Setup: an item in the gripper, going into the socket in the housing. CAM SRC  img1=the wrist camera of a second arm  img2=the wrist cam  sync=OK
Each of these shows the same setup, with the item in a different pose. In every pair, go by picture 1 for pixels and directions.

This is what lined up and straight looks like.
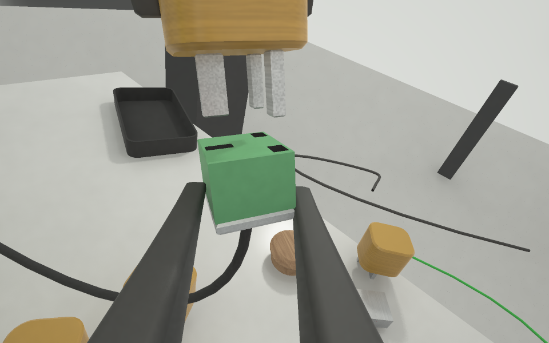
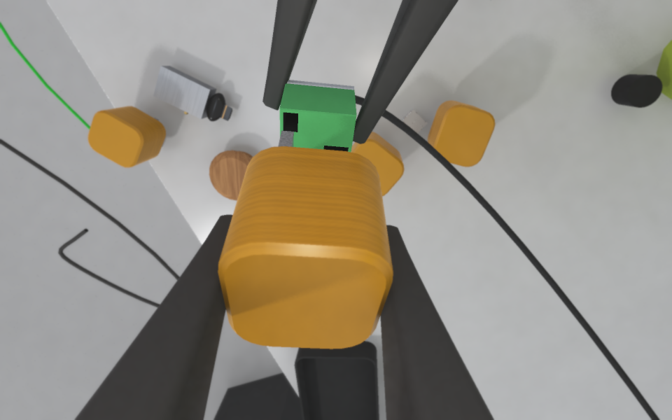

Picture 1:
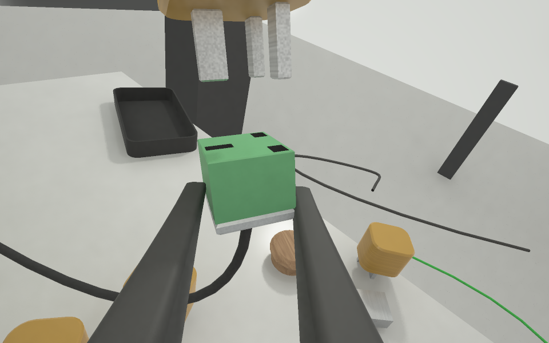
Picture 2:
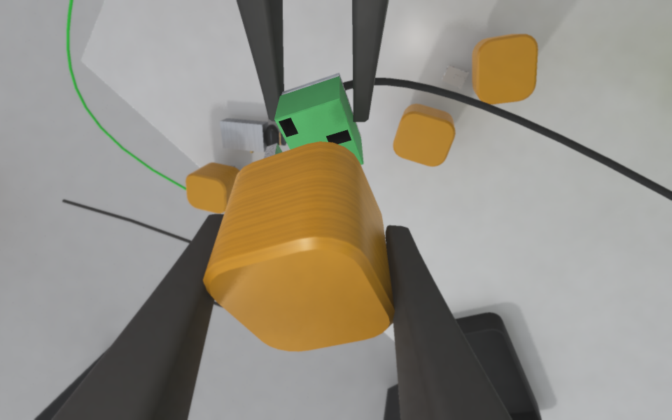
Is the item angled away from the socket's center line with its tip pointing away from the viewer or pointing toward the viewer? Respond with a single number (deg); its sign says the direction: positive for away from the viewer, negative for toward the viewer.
0
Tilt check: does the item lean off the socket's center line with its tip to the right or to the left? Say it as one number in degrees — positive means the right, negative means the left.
0
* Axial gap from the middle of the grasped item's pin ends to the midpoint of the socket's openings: 21 mm

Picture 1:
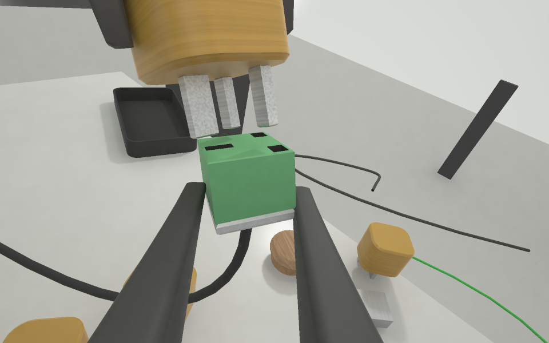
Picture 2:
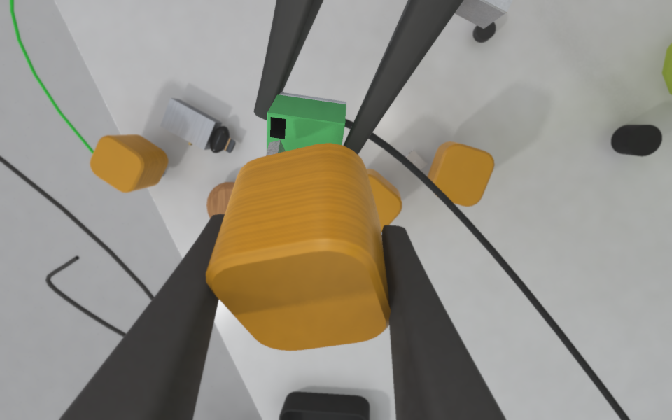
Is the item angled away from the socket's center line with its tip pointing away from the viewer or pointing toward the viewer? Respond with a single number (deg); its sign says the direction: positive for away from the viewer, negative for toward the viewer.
-7
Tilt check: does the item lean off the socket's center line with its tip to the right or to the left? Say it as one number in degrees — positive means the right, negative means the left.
5
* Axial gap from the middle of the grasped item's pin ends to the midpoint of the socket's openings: 5 mm
